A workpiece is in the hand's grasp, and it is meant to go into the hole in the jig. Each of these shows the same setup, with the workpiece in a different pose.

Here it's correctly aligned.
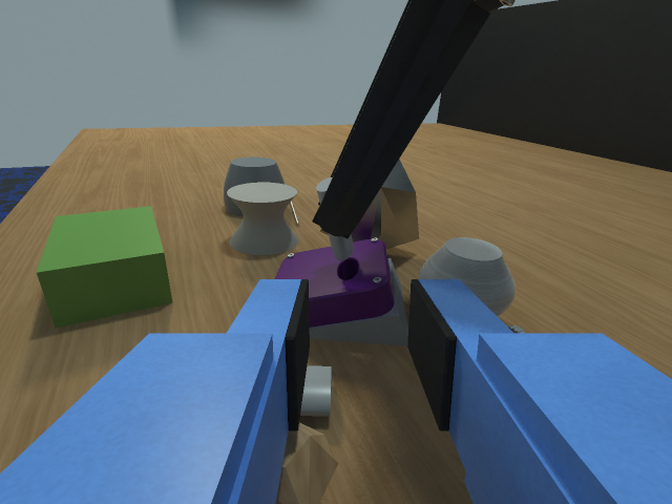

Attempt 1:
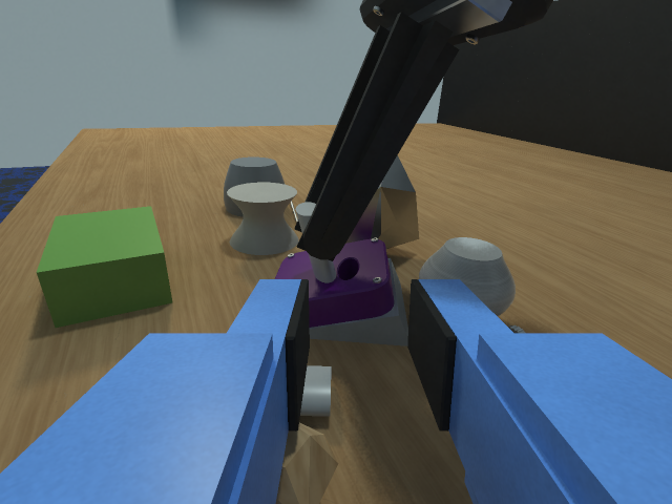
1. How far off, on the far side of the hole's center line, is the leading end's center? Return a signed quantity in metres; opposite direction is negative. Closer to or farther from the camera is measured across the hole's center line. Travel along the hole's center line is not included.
-0.0027
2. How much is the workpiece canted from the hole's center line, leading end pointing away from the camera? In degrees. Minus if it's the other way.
0
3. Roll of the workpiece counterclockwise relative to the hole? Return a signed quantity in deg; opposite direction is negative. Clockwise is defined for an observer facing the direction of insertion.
20
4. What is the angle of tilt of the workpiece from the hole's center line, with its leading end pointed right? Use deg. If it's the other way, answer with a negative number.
0
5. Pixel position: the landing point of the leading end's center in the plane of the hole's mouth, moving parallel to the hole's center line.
(325, 276)
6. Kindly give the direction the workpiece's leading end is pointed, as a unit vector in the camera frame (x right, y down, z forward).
[0.22, 0.89, 0.41]
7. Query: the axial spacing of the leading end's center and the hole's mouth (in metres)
0.0022 m

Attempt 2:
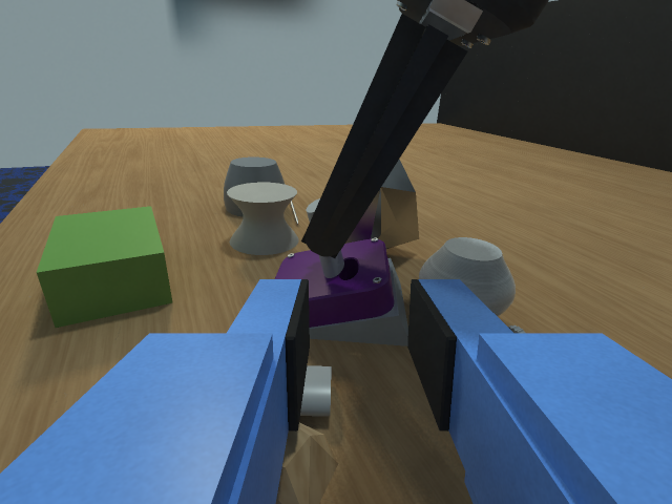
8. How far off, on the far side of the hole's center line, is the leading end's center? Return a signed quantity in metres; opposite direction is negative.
0.0030
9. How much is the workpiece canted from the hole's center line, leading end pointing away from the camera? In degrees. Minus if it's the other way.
-2
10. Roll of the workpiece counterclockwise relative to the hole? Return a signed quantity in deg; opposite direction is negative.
-4
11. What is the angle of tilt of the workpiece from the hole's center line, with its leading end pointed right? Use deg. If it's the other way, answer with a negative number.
0
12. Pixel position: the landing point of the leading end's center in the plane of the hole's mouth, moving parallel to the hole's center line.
(334, 268)
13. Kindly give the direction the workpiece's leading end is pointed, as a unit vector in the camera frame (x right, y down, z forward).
[0.23, 0.90, 0.37]
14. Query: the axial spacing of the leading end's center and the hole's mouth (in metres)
0.0006 m

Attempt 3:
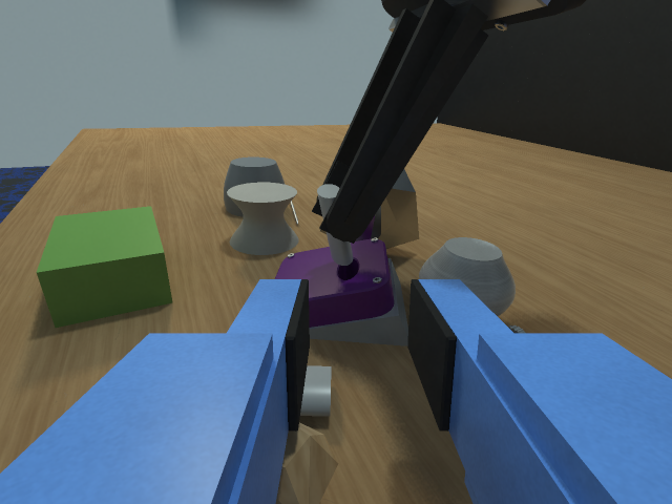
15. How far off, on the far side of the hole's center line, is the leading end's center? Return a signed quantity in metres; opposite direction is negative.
0.0011
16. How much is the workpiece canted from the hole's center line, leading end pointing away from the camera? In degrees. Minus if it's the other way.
2
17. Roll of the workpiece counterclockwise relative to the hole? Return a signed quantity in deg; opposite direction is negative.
15
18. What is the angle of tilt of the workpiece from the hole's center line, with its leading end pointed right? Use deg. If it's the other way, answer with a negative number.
-2
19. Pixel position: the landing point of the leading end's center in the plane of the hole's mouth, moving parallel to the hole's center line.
(345, 267)
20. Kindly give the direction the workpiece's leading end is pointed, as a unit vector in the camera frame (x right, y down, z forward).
[0.19, 0.88, 0.44]
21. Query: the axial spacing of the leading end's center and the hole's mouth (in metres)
0.0072 m

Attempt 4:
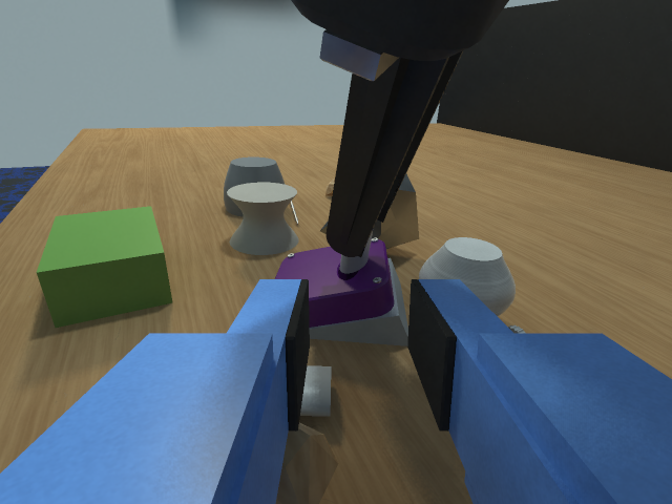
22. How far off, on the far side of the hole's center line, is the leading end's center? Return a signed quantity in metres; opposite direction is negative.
-0.0008
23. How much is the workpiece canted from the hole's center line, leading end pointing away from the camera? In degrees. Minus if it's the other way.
6
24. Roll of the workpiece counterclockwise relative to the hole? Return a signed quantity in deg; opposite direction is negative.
-27
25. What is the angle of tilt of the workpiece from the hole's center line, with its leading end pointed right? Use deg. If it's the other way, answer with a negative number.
-19
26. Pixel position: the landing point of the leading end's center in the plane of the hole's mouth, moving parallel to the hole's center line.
(355, 267)
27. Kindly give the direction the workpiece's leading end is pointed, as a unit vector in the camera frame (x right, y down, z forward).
[-0.11, 0.87, 0.48]
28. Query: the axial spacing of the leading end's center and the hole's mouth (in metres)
0.0022 m

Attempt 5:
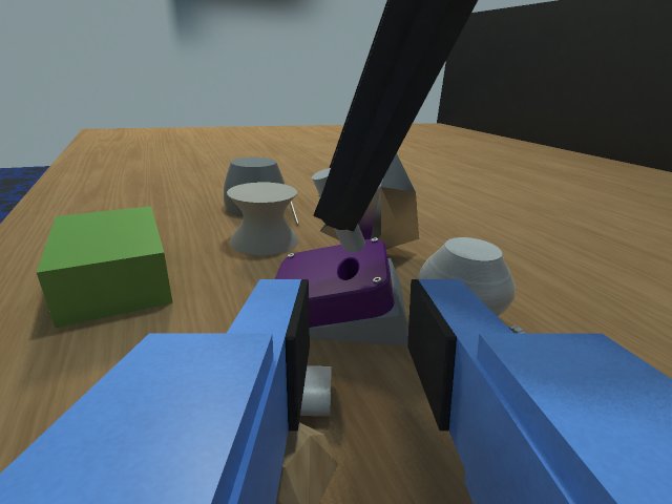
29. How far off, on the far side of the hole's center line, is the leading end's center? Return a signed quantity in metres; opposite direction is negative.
-0.0140
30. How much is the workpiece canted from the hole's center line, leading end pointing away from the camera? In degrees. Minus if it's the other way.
-3
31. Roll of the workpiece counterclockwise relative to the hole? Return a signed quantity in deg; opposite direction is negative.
17
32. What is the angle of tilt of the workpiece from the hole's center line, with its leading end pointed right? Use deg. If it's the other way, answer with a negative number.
9
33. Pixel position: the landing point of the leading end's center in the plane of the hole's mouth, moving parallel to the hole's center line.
(361, 278)
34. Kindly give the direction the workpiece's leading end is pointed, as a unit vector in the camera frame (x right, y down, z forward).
[0.39, 0.86, 0.34]
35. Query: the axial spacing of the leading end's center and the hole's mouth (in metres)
0.0185 m
